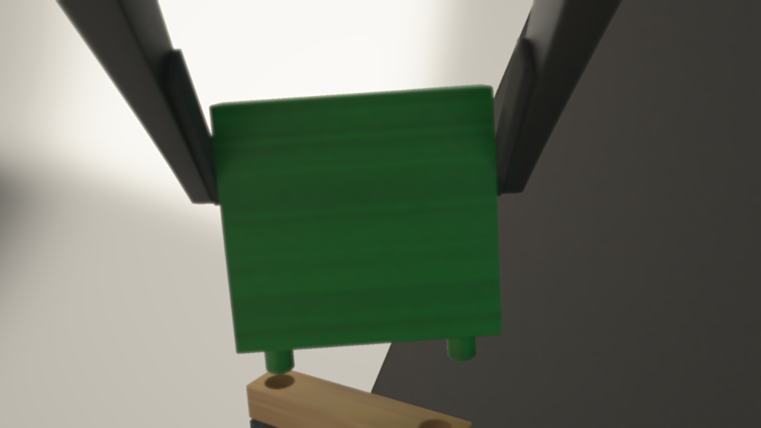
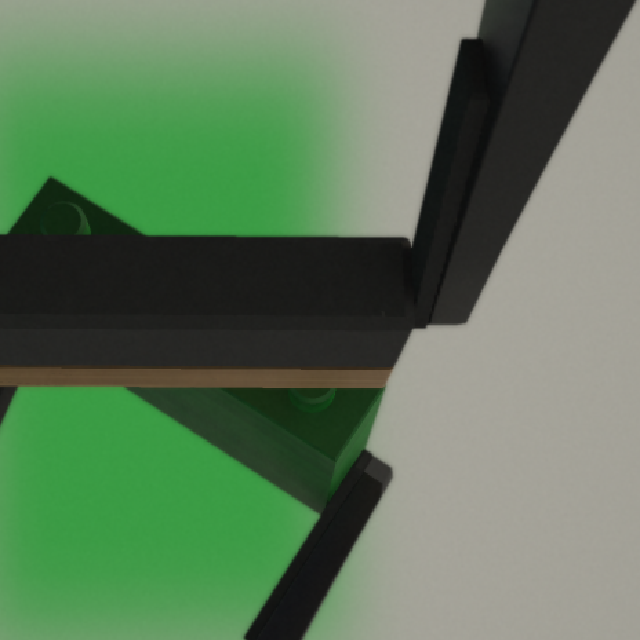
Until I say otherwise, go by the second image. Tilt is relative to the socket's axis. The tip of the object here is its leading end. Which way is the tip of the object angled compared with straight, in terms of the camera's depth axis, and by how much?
Toward the camera, 3°
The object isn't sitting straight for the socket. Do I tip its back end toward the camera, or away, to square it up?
Toward
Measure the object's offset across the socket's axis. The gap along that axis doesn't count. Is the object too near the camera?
No
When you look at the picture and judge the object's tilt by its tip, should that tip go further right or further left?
The tip should go further right.
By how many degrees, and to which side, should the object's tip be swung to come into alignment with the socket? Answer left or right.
4 degrees, right
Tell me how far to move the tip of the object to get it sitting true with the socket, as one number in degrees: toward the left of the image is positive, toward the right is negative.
-4°
